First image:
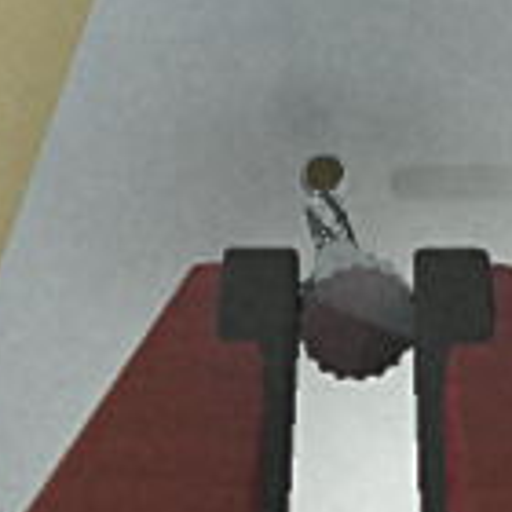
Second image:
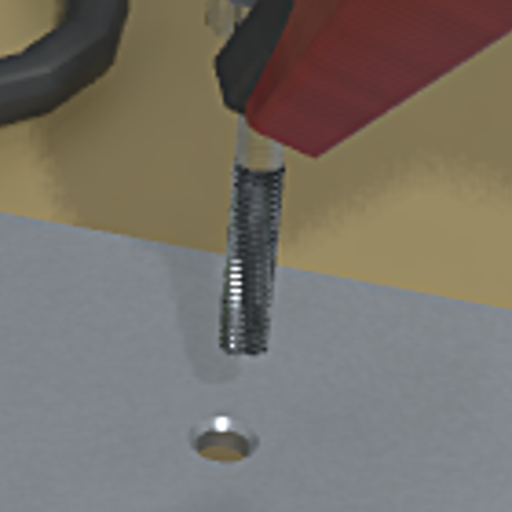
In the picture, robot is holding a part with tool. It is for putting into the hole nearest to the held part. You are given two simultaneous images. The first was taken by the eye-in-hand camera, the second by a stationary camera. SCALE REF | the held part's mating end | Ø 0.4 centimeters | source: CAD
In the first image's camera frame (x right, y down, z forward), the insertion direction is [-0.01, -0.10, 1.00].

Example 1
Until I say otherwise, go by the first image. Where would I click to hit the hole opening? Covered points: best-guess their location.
(324, 175)
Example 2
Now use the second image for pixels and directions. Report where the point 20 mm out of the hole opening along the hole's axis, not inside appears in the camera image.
(246, 229)
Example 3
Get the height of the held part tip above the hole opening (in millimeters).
9.0 mm
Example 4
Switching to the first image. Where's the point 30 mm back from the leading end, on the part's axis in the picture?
(357, 319)
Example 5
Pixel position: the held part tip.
(323, 206)
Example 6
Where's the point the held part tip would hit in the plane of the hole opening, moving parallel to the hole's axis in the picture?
(324, 182)
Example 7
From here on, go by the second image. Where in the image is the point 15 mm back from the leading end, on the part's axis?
(258, 174)
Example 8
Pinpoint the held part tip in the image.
(243, 346)
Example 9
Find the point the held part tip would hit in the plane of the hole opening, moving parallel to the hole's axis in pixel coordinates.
(232, 439)
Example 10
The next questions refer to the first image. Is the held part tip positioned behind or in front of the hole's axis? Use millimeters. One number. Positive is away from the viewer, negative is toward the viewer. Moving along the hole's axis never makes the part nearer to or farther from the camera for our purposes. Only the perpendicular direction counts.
+0.8
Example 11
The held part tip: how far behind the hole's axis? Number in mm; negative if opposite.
+0.8
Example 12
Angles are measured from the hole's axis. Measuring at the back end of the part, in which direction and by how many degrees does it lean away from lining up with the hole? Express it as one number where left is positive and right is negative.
-6°
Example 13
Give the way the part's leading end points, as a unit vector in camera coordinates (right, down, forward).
[-0.11, -0.09, 0.99]
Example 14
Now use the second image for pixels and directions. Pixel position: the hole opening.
(223, 440)
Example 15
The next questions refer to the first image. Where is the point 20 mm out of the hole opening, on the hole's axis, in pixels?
(321, 233)
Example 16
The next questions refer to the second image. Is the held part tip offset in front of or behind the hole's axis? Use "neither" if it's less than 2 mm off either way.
neither
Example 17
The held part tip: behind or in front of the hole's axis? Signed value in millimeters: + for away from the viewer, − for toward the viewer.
+0.2
